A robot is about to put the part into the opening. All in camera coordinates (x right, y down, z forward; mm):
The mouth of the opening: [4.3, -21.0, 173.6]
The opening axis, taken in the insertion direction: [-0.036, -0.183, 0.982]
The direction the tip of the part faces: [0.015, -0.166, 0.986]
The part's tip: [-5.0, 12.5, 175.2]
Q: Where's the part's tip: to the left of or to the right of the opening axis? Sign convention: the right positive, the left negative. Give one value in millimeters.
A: -9.5

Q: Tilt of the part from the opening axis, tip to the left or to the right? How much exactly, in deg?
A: right, 3°

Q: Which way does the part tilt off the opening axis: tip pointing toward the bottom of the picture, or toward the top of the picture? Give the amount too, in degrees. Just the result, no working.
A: down, 1°

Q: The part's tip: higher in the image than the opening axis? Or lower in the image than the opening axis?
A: lower
